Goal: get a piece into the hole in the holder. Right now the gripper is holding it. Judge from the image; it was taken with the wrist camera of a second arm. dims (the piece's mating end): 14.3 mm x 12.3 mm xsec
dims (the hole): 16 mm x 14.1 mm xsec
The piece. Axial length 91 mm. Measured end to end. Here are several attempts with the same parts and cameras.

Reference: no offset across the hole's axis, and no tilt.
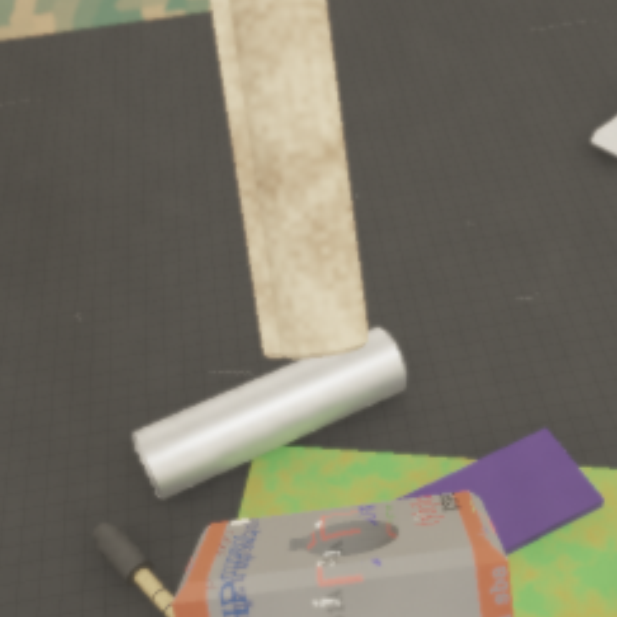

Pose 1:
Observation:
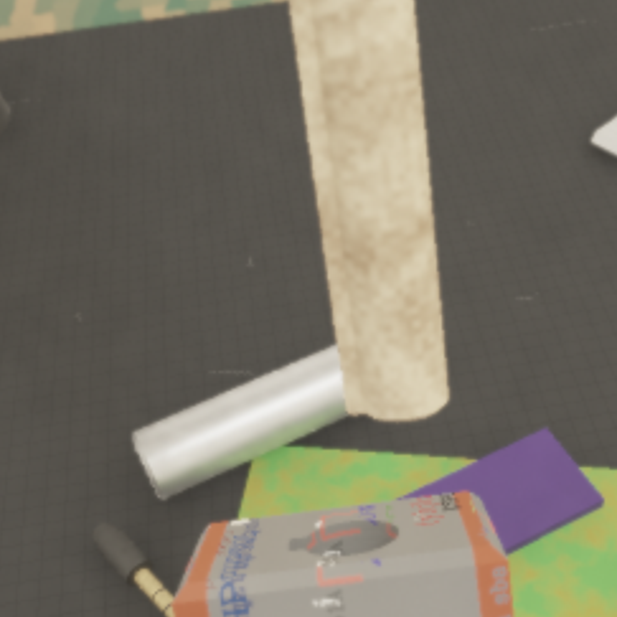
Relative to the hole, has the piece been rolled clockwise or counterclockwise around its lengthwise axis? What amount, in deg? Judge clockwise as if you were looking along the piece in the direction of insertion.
Counterclockwise, 3 degrees
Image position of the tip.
(404, 404)

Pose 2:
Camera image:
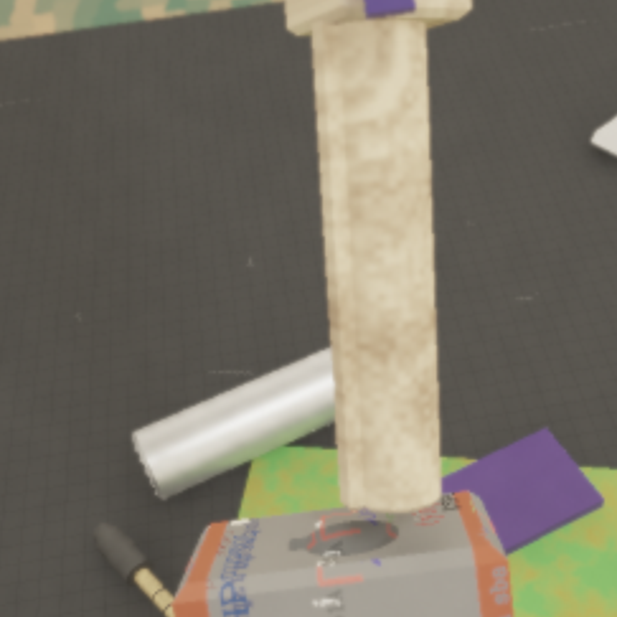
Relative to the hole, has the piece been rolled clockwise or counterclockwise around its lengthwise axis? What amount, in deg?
Counterclockwise, 24 degrees
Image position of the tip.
(397, 499)

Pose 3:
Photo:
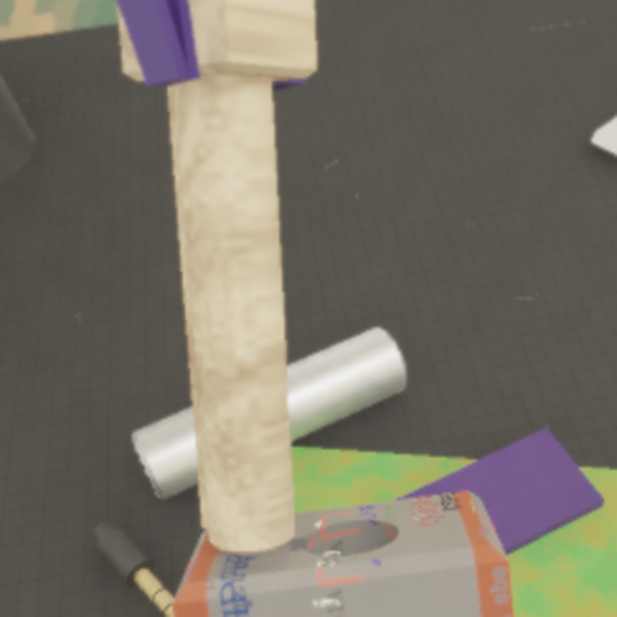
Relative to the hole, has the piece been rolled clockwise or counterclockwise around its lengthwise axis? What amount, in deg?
Clockwise, 34 degrees
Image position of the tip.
(252, 539)

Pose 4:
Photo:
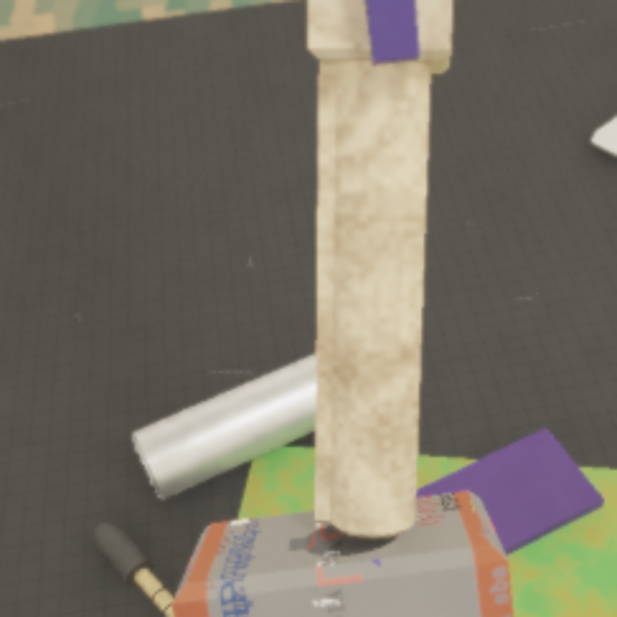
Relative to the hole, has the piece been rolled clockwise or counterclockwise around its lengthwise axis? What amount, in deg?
Clockwise, 5 degrees
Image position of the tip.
(372, 524)

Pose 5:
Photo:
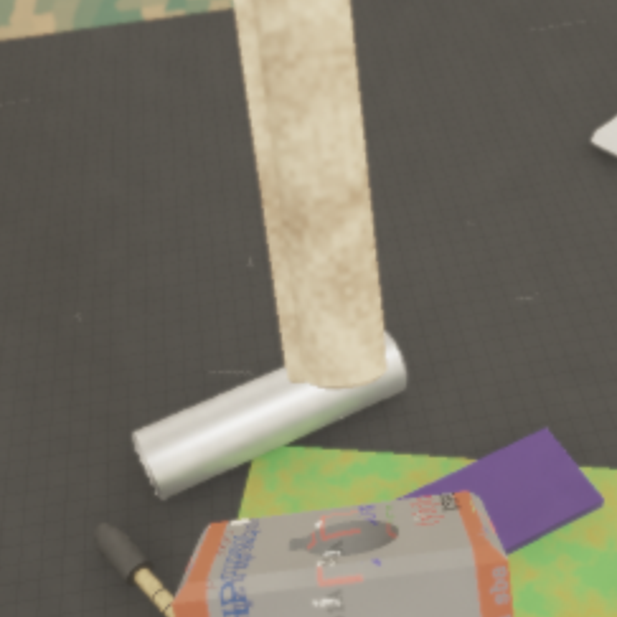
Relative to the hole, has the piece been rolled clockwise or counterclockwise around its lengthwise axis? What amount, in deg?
Clockwise, 1 degree
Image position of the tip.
(345, 376)

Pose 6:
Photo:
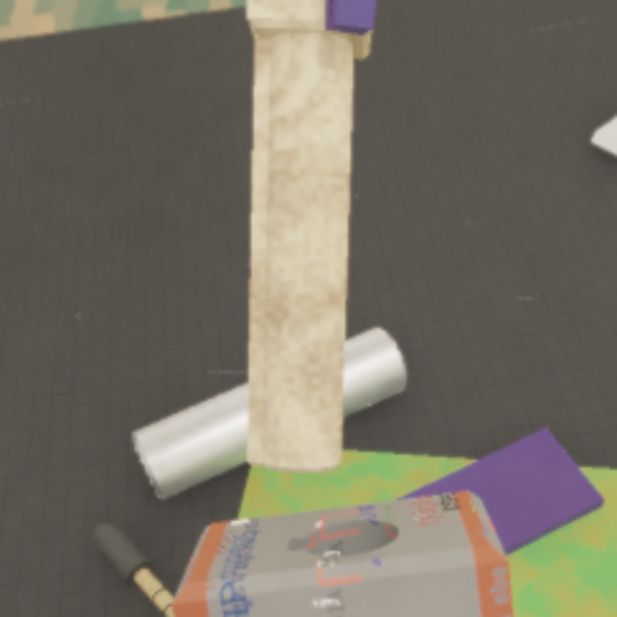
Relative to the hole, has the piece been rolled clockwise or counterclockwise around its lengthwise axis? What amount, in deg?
Counterclockwise, 1 degree
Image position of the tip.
(300, 466)

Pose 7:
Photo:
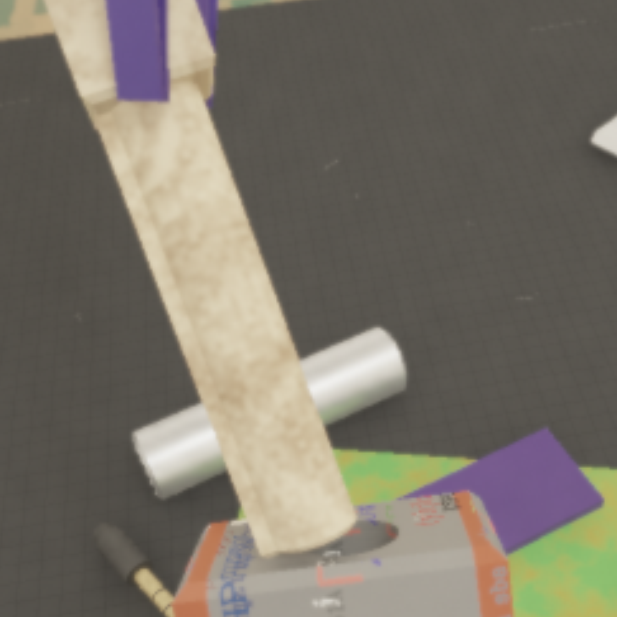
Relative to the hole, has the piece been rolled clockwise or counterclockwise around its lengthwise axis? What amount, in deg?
Counterclockwise, 11 degrees
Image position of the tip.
(317, 537)
